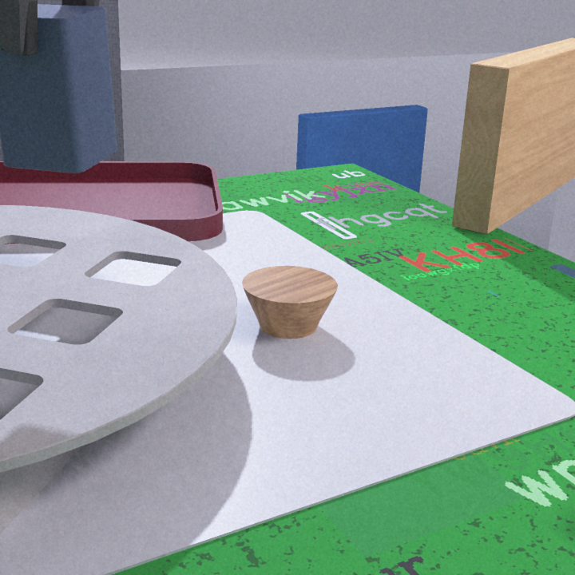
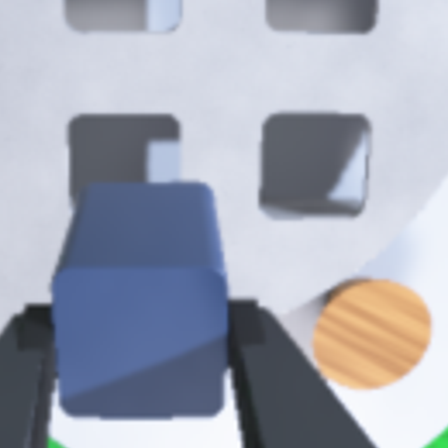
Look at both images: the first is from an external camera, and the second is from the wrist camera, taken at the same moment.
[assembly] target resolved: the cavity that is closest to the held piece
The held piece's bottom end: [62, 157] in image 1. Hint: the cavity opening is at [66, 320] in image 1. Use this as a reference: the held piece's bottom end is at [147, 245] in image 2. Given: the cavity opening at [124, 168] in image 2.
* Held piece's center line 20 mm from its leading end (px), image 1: [55, 98]
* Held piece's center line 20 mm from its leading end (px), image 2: [144, 282]
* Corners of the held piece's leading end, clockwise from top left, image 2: [77, 182], [214, 180], [213, 305], [83, 306]
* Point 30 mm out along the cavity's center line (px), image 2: [123, 204]
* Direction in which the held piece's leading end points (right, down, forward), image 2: [0.03, -0.32, 0.95]
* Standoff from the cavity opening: 57.9 mm
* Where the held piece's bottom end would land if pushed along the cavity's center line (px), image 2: [143, 166]
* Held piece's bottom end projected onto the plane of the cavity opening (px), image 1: [72, 314]
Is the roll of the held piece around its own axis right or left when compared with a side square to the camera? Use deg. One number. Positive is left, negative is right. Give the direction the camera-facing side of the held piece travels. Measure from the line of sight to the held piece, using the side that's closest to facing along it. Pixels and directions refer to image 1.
+31
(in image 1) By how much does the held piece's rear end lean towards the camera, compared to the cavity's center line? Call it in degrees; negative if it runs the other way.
+1
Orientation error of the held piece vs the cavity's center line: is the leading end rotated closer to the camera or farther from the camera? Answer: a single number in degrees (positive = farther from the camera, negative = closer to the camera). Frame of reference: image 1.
+1
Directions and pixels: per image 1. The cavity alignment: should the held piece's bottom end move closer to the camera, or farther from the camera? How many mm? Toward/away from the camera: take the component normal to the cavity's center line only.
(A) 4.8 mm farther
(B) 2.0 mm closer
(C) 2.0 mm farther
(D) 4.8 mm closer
D
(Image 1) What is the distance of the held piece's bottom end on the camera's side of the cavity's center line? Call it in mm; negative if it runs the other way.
-4.8
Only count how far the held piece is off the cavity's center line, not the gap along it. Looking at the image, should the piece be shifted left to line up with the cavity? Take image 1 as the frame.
Yes
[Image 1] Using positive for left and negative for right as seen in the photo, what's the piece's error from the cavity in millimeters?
-2.3 mm
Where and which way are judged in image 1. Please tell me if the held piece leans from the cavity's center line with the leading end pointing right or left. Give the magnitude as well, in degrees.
2° right
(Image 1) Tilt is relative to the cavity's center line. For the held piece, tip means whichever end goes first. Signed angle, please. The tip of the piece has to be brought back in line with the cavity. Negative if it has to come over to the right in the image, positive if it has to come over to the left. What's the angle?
2°
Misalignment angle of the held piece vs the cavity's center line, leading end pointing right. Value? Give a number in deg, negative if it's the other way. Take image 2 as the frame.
+2
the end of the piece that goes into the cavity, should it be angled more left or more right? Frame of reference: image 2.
left
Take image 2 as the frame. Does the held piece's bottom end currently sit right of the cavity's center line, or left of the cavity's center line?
Right
